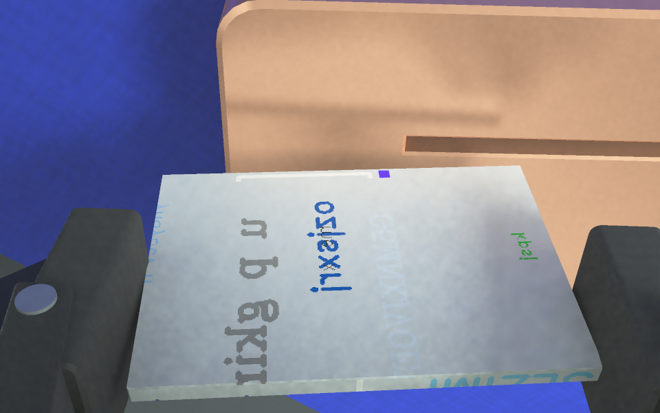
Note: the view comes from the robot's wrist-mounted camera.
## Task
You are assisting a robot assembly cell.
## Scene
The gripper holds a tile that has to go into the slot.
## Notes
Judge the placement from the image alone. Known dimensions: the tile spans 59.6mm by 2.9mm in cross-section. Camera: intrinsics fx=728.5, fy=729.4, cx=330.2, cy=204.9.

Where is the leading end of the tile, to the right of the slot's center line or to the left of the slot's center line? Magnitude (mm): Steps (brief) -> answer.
Leading end at (343, 176), slot at (572, 149)
Gap along the axis ≈ 10.2 mm
Pushed straight in, it lands at (343, 142)
Its miss has a component of 221.1 px to the left
Scale that way ≈ 5.68 px/mm
Offset = 221.1 / 5.68 = 38.9 mm
So: 38.9 mm left
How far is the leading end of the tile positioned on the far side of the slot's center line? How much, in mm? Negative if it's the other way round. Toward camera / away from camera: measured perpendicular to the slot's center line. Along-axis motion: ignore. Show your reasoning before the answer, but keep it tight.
Leading end at (343, 176), slot at (572, 149)
Gap along the axis ≈ 10.2 mm
Pushed straight in, it lands at (343, 142)
Its miss has a component of 62.5 px nearer to the camera
Scale that way ≈ 4.6 px/mm
Offset = 62.5 / 4.6 = 13.6 mm
So: -13.6
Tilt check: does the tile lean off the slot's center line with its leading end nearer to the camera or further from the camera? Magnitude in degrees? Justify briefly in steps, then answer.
Leading end at (343, 176)
30 mm back along its center line: (360, 314)
If it were straight, that would be at (346, 306)
The difference has a component of 12.0 px further from the camera
At about 5.32 px/mm, that's 12.0 / 5.32 = 2.3 mm
Its back end leans asin(2.3 / 30) = 4° that way, so its leading end points nearer to the camera
So: 4° nearer
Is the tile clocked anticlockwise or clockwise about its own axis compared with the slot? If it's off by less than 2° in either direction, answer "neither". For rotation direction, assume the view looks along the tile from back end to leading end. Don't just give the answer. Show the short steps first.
Across its leading end, its midline runs from (163, 180) to (518, 171)
Matched to the slot, that would run from (163, 179) to (517, 172)
So it's rolled about 1° anticlockwise
So: neither
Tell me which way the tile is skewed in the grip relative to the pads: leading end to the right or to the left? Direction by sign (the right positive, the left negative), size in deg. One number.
-6
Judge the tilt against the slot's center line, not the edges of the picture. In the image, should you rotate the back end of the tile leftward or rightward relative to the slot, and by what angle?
Leftward, 3°
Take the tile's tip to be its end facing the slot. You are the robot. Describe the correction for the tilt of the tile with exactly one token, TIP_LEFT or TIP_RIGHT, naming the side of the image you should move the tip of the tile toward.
TIP_RIGHT
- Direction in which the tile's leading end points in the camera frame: [-0.07, -0.66, 0.75]
